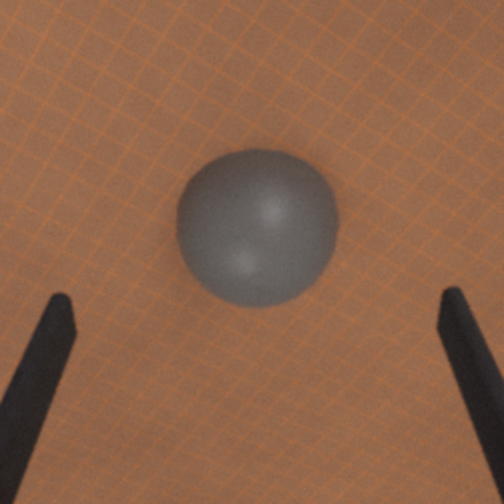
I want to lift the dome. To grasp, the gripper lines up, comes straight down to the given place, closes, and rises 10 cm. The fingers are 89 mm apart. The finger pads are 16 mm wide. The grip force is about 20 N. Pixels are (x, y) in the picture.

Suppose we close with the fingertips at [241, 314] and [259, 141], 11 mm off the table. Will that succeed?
Yes
